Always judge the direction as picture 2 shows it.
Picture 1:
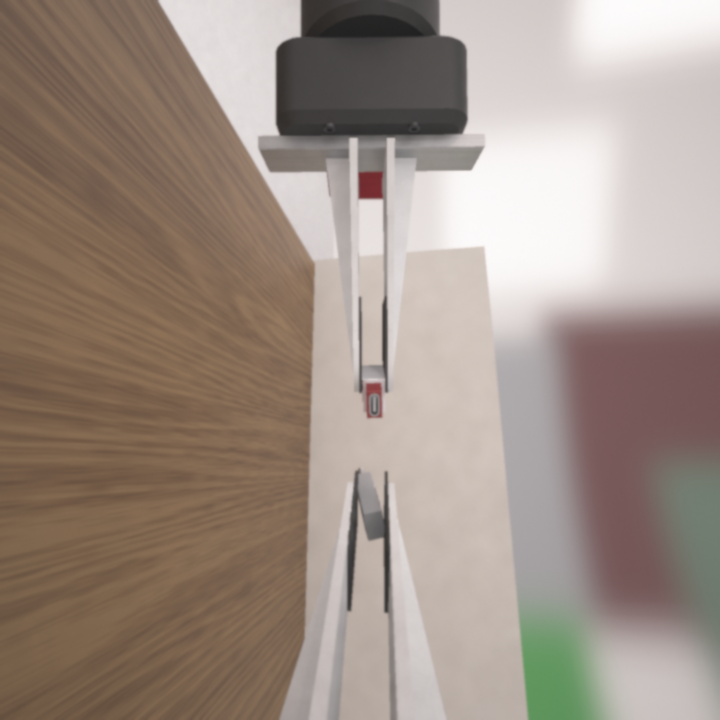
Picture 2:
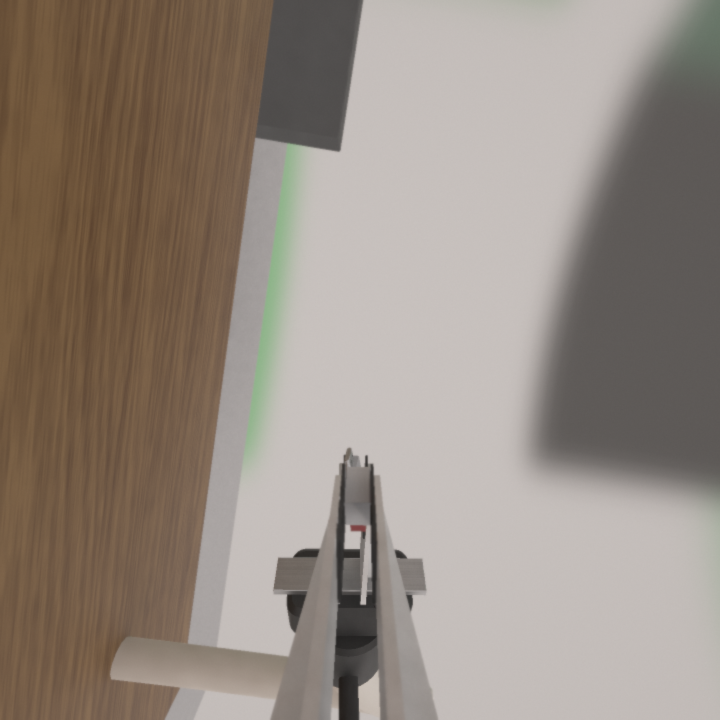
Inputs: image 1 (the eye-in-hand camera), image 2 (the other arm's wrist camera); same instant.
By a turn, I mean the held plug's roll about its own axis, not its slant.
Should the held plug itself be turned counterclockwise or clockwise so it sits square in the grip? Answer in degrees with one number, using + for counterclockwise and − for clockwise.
+9
